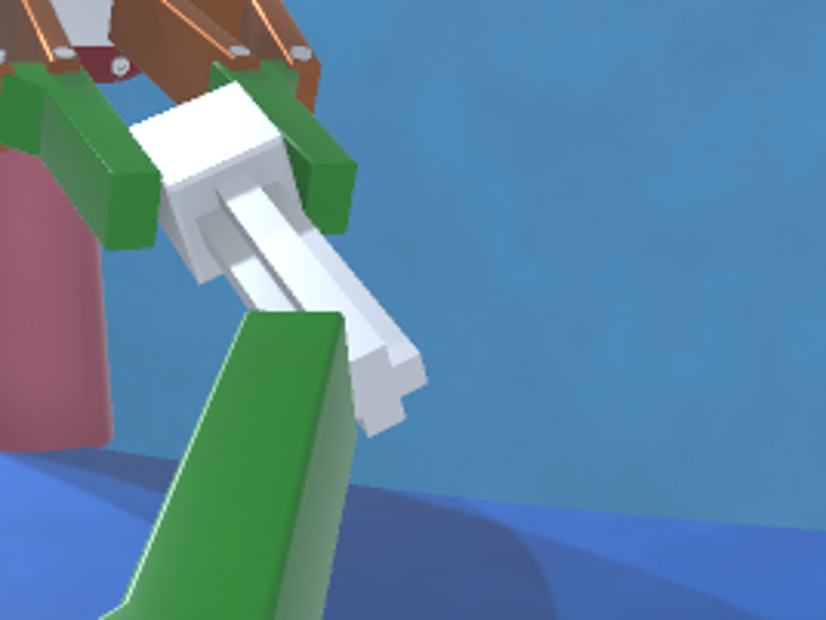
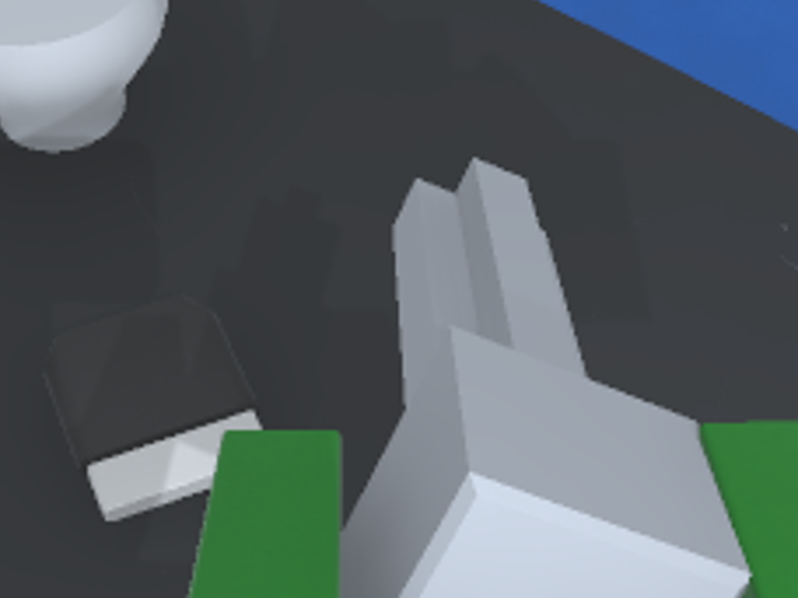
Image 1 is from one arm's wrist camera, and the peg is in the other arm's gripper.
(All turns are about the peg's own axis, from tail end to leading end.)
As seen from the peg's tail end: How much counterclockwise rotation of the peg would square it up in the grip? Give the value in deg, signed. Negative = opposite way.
24
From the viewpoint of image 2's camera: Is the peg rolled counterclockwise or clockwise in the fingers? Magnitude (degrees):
Clockwise, 24°
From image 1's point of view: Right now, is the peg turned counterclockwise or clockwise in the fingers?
Counterclockwise
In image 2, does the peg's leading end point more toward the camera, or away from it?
Away
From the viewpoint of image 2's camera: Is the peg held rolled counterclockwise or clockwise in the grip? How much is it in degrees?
Clockwise, 24°
